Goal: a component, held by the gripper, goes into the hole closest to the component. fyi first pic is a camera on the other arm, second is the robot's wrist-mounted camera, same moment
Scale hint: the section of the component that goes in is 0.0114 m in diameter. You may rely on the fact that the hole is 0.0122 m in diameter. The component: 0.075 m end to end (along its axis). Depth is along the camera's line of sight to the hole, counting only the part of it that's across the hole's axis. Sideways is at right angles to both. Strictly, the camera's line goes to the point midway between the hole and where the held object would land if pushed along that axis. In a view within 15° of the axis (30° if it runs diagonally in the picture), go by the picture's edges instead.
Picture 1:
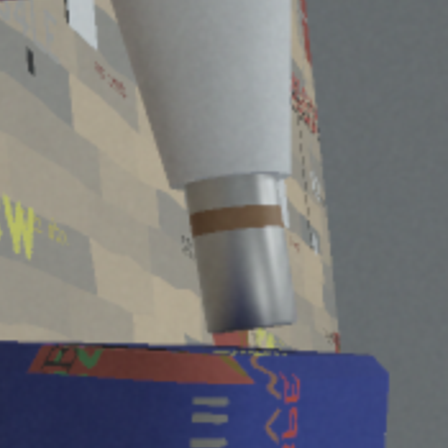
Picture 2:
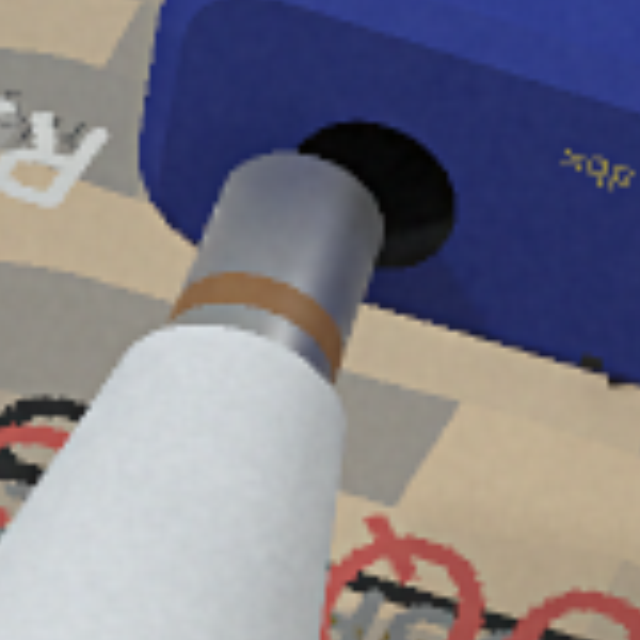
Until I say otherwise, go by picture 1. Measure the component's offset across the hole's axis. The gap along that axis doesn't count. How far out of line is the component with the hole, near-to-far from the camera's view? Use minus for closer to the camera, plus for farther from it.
+4.1 mm

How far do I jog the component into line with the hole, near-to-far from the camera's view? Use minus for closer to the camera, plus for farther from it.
-4.1 mm

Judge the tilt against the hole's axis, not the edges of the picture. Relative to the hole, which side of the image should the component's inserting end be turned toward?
Left

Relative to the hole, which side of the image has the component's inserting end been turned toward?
Right
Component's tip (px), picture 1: (253, 329)
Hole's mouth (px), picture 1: (250, 348)
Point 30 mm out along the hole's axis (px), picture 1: (264, 108)
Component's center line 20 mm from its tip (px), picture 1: (229, 173)
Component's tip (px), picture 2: (304, 211)
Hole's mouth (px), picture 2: (371, 196)
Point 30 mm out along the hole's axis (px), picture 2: (249, 443)
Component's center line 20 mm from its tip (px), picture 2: (227, 418)
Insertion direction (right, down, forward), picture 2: [0.07, -0.58, 0.81]
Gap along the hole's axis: 2.5 mm
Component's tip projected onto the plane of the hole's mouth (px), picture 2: (314, 193)
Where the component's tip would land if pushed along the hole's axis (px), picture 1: (252, 348)
